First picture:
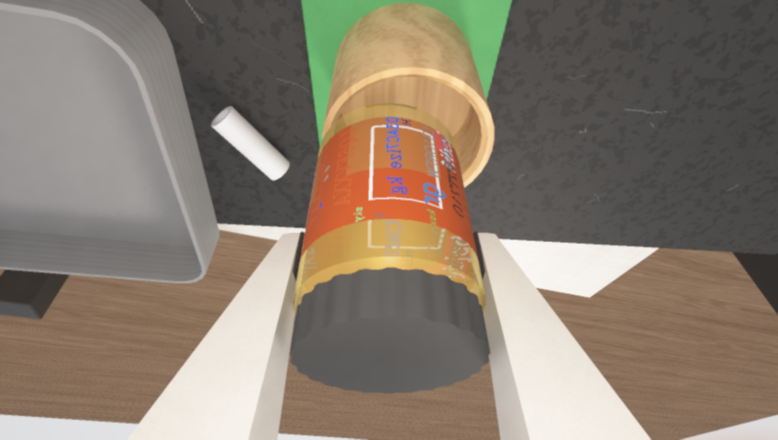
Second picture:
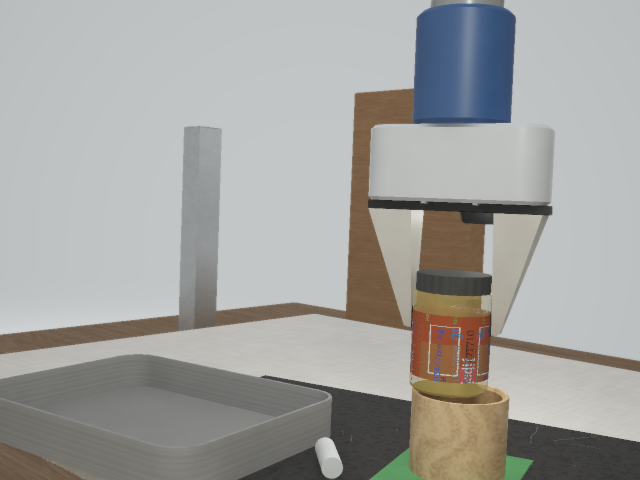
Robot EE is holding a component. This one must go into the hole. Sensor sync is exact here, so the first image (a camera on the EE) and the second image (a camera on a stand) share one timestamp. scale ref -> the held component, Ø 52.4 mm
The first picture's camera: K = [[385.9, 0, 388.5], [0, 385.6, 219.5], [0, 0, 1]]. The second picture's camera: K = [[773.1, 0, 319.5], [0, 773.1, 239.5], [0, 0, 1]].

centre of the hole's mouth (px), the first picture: (407, 148)
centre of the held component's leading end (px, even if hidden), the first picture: (388, 160)
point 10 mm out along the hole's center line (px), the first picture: (408, 165)
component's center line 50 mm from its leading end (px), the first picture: (389, 269)
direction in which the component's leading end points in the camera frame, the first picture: [-0.01, -0.75, 0.66]
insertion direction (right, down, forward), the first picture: [0.00, -0.75, 0.66]
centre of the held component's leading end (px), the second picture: (448, 388)
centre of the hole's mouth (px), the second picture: (460, 392)
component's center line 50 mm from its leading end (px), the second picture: (451, 314)
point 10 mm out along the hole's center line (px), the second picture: (460, 377)
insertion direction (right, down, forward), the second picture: [-0.04, 1.00, 0.06]
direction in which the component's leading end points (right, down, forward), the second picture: [-0.04, 1.00, 0.06]
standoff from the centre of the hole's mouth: 2.5 mm
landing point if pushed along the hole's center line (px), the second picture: (447, 391)
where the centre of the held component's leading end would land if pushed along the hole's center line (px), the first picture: (388, 156)
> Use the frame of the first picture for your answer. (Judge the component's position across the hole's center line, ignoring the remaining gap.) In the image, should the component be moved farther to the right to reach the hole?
Yes
